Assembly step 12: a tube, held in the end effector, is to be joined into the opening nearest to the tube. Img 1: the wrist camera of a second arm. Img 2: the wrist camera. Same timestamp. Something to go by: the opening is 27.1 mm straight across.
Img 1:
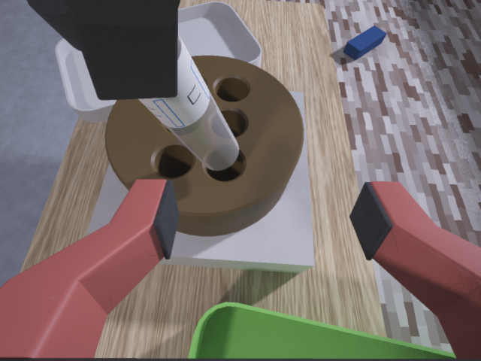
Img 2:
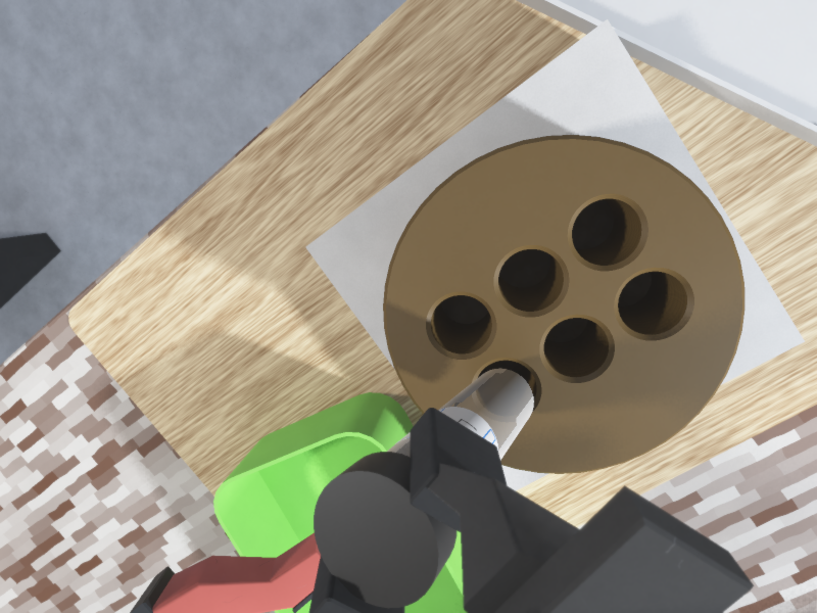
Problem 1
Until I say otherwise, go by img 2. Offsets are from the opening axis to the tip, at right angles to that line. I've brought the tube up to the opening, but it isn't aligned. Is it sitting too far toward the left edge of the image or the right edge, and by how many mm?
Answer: The left edge, 1.5 mm
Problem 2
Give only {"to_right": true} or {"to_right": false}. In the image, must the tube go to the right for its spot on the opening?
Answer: {"to_right": true}
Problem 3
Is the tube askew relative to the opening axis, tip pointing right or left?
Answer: right
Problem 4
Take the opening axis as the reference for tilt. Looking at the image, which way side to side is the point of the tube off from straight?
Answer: Right
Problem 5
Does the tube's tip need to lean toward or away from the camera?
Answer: It needs to lean toward the camera.
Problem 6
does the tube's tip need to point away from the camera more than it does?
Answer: no
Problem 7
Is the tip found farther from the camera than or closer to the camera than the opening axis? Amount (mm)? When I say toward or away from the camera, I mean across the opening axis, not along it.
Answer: closer, 2.3 mm
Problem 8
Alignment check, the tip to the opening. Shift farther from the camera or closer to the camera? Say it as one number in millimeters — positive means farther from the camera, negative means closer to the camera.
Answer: 2.3
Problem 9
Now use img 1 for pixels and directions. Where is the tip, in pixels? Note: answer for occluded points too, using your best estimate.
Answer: x=219, y=152
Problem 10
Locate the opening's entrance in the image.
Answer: x=224, y=162
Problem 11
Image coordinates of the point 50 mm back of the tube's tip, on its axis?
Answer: x=188, y=110
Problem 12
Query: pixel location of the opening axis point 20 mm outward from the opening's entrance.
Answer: x=223, y=147
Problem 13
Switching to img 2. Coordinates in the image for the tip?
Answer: x=503, y=398
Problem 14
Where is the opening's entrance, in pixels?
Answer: x=506, y=390
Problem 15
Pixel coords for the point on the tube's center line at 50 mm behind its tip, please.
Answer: x=465, y=439
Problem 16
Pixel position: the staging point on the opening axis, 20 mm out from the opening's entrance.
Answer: x=507, y=409
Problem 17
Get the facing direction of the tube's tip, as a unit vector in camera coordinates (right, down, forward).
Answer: [0.42, -0.11, 0.90]
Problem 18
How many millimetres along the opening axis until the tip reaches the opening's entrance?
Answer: 13.7 mm
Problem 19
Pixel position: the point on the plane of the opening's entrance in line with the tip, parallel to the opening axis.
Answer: x=502, y=385
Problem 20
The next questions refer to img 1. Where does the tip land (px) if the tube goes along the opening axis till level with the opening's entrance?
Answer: x=220, y=162
